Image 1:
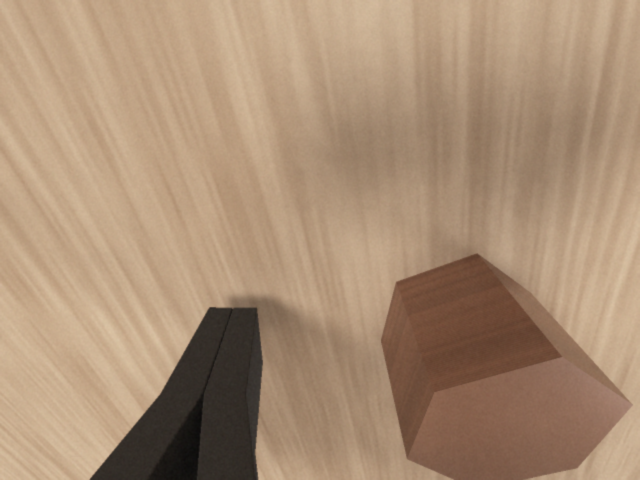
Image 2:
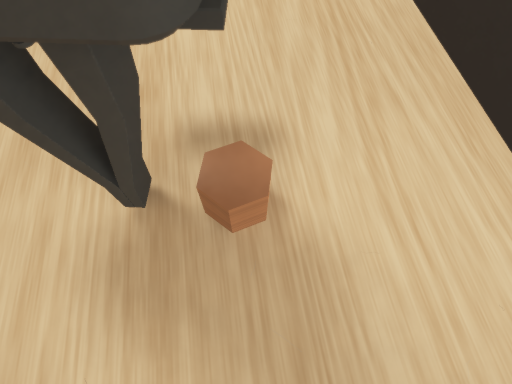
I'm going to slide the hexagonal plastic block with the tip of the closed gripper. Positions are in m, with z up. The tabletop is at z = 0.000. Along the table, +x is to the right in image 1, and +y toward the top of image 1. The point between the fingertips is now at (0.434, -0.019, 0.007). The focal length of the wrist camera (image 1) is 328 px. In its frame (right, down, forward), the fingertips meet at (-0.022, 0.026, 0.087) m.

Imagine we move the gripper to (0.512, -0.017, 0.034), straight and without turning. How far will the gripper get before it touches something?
About 0.036 m

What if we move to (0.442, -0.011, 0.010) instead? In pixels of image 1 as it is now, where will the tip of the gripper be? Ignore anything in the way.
(265, 322)
